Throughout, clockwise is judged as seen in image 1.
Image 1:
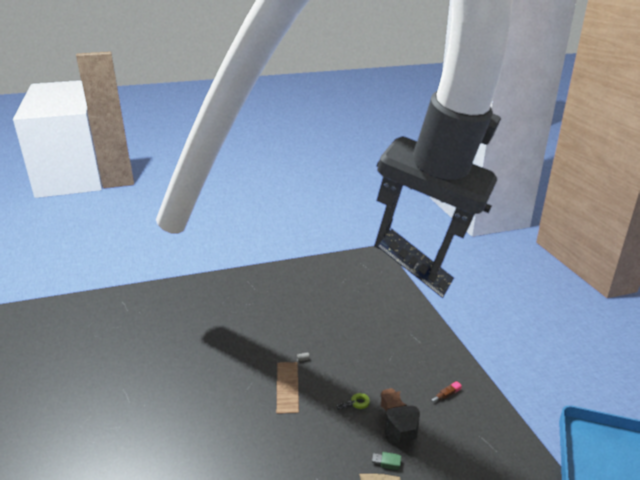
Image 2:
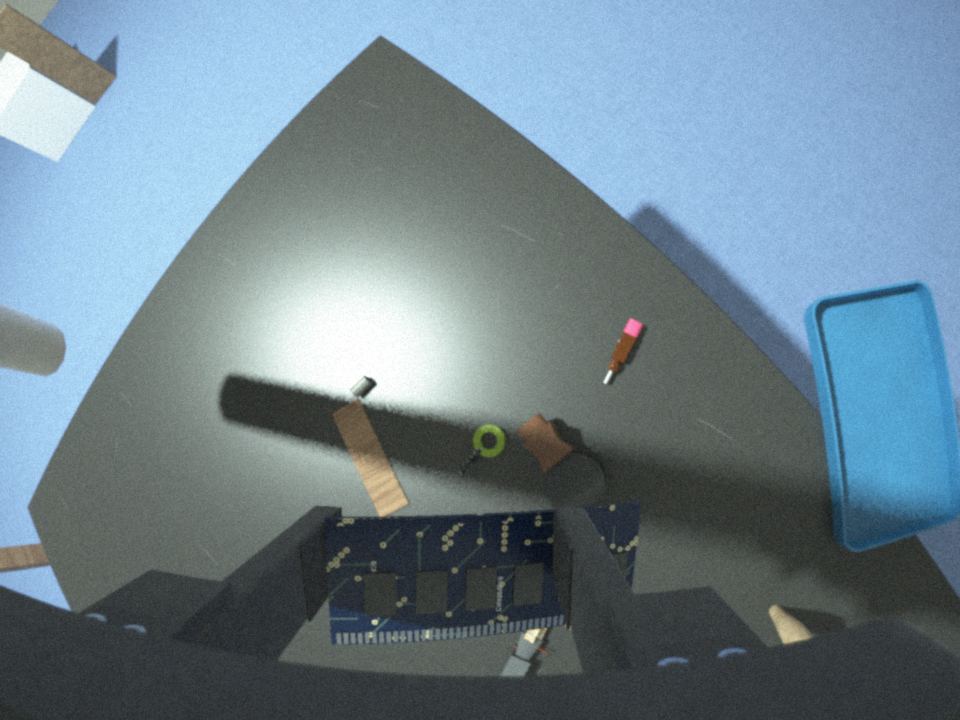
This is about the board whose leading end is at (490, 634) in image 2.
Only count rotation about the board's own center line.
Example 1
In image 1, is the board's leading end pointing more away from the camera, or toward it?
Toward

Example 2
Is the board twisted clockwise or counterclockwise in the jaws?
Clockwise

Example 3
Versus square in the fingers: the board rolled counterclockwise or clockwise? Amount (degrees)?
17 degrees clockwise
